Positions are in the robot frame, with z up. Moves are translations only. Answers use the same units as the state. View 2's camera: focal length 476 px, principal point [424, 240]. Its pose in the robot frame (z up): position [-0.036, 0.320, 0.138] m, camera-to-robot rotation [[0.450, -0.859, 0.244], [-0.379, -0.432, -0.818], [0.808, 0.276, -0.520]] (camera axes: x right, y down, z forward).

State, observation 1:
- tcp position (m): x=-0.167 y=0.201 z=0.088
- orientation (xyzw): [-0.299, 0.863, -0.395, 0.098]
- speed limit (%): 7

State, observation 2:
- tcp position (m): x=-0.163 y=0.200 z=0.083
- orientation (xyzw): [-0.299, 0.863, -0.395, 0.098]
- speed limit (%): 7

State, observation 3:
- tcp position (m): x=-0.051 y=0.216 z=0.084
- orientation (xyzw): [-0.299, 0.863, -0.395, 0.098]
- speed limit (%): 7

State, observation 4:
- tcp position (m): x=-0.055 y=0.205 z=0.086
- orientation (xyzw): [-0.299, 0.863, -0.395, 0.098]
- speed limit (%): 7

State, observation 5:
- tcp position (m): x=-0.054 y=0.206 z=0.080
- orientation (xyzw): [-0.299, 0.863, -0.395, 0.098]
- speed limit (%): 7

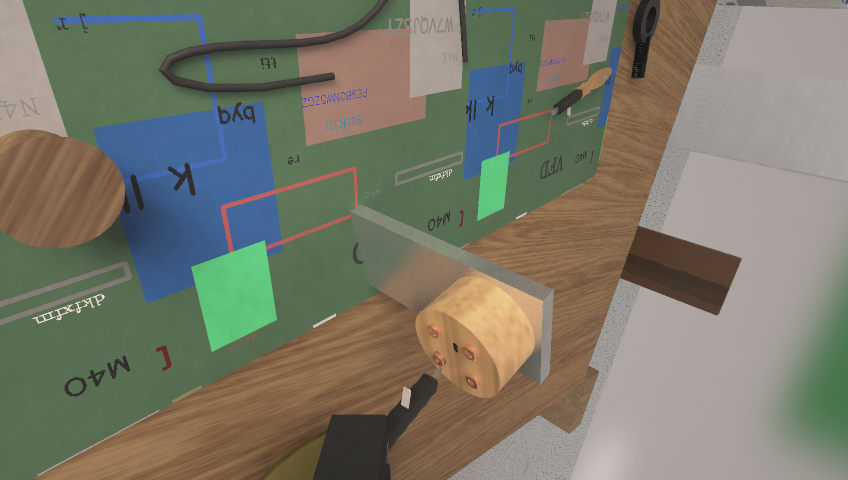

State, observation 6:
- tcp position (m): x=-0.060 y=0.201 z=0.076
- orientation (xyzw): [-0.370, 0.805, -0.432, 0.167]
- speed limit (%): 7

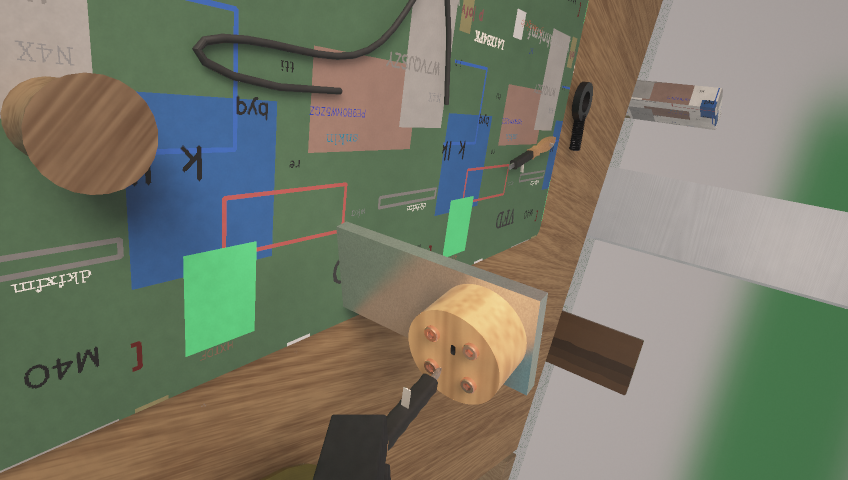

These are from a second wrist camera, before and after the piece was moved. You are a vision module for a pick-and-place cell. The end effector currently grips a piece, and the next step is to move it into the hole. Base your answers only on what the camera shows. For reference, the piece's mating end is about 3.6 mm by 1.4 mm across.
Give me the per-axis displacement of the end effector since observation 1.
x=0.107 y=0.000 z=-0.012

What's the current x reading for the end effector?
-0.060 m
